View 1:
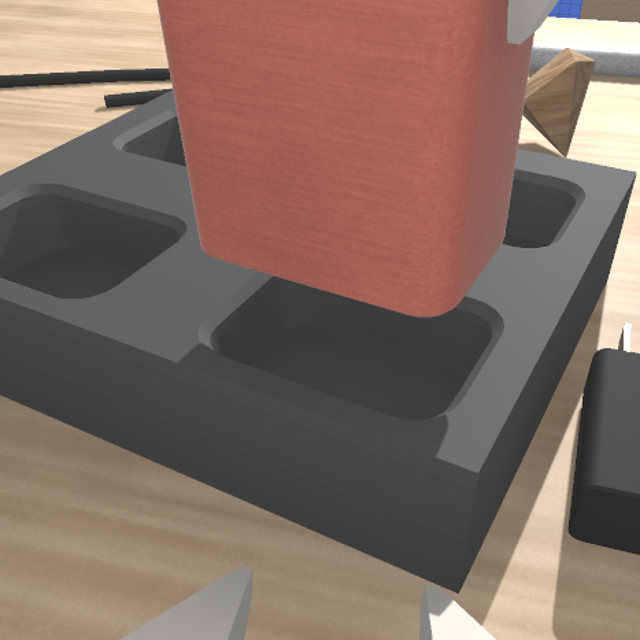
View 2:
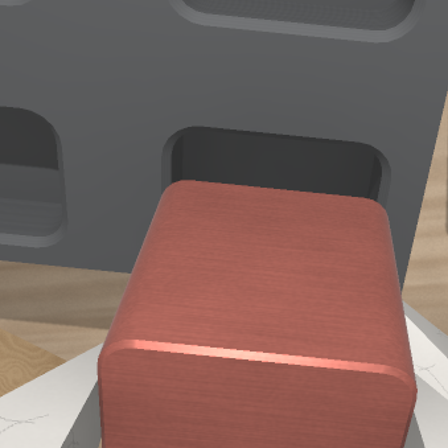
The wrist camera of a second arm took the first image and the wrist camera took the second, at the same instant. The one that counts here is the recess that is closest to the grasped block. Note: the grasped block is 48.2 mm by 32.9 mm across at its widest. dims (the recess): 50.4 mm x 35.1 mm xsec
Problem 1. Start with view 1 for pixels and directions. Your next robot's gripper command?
It's lined up and straight, so guide it straight in.
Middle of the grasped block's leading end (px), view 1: (353, 242)
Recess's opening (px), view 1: (351, 325)
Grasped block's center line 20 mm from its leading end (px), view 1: (351, 131)
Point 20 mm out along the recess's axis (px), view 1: (350, 234)
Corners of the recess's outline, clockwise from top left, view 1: (193, 338), (289, 253), (504, 313), (435, 422)
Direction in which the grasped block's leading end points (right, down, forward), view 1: [0.01, 0.74, 0.67]
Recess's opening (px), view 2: (272, 206)
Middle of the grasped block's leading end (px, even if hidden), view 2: (270, 251)
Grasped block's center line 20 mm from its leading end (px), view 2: (264, 311)
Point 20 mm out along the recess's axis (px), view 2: (267, 254)
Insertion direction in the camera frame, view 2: [0.05, -0.49, 0.87]
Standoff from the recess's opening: 19 mm
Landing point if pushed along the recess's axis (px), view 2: (275, 207)
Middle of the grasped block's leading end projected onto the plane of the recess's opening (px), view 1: (354, 326)
